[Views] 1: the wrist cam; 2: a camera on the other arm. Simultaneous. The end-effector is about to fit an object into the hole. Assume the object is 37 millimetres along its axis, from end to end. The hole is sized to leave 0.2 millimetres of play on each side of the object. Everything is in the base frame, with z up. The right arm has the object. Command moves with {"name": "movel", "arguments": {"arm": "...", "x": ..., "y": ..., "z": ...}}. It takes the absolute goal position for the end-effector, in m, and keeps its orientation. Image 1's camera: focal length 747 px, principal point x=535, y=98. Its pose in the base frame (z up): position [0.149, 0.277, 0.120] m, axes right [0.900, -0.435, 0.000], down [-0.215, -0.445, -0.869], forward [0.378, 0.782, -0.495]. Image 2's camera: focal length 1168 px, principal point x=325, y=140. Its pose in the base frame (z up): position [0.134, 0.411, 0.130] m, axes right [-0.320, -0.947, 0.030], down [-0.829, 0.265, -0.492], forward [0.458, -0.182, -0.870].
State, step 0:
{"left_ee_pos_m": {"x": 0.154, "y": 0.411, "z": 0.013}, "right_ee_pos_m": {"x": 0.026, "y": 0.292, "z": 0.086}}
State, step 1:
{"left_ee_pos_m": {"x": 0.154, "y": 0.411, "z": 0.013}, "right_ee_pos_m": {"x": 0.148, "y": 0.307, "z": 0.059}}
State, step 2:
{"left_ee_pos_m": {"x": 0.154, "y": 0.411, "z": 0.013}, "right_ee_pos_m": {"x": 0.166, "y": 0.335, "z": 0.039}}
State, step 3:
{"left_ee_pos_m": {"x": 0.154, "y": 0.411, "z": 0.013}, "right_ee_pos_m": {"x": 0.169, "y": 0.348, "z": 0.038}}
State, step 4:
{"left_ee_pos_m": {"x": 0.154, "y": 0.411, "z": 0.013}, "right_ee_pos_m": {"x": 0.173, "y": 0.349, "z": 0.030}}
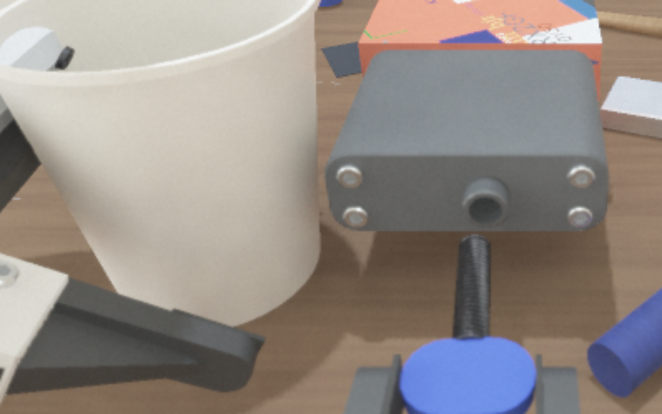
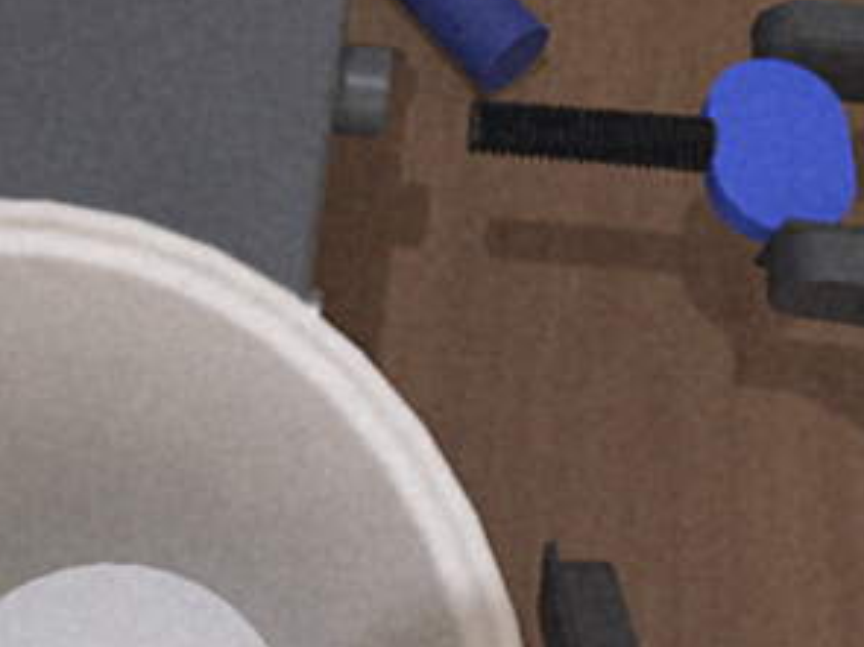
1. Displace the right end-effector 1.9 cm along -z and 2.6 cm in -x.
{"name": "movel", "arguments": {"arm": "right", "x": 0.147, "y": 0.349, "z": 0.011}}
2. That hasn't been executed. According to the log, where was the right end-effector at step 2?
{"x": 0.166, "y": 0.335, "z": 0.039}
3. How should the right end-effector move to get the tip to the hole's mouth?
{"name": "movel", "arguments": {"arm": "right", "x": 0.178, "y": 0.356, "z": 0.031}}
